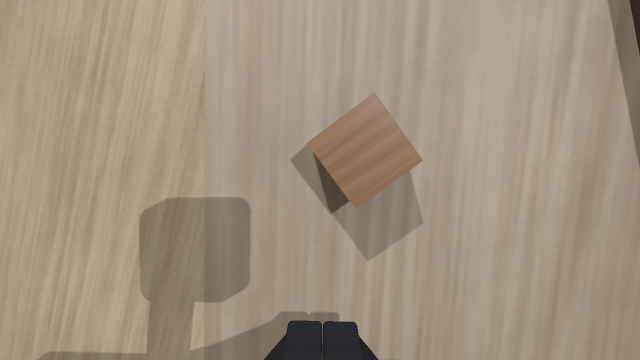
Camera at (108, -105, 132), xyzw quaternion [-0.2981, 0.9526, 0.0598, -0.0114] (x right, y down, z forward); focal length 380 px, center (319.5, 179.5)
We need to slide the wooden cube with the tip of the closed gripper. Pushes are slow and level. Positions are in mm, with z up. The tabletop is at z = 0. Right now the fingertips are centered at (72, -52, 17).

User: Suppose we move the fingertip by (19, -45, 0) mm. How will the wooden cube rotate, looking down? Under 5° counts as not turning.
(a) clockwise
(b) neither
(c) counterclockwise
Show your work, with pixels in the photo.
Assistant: The push goes from (322, 335) to (355, 187).
In the photo, it goes mostly up.
The center of mass is at (361, 150).
The push's line passes through the center of mass.
Pushing up, through the center of mass, slides it with almost no turn.
Answer: b
